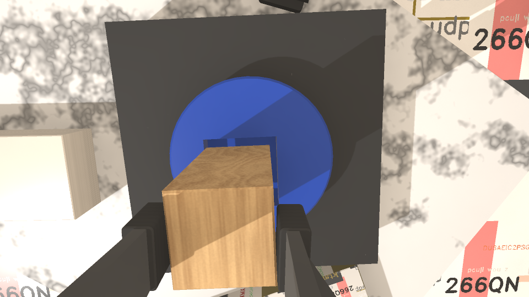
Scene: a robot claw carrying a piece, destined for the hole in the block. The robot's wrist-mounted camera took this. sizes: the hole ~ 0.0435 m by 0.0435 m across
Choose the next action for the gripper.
It's lined up and straight, so slide it straight in.
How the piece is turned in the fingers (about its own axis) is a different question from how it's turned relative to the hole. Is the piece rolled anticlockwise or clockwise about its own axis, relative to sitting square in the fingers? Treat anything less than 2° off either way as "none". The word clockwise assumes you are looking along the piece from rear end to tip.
anticlockwise
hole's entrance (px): [241, 173]
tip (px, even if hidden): [239, 176]
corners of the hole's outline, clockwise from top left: [203, 139], [276, 136], [279, 205], [209, 208]
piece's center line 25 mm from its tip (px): [236, 189]
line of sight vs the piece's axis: 16.9°
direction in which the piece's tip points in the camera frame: [0.00, -0.19, 0.98]
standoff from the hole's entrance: 2 mm
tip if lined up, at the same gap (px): [241, 174]
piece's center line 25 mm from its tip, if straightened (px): [236, 190]
